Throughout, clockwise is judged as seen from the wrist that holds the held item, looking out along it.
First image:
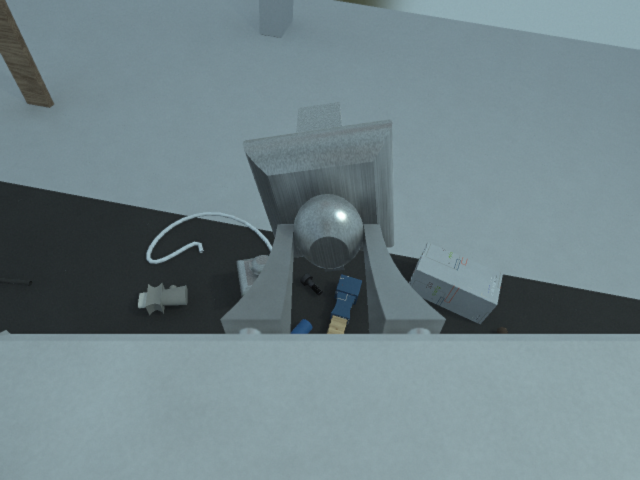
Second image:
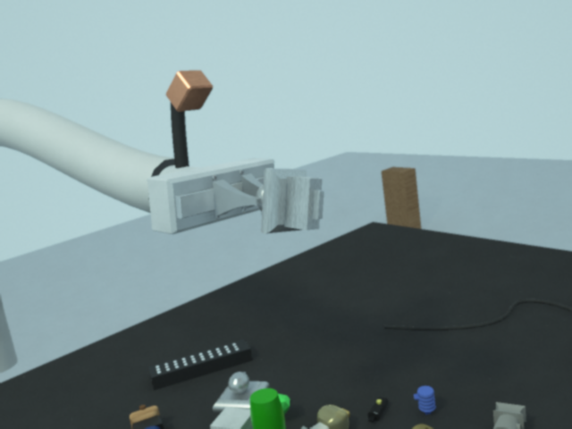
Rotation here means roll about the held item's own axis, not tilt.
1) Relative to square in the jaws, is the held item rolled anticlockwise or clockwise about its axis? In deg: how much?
anticlockwise, 9°
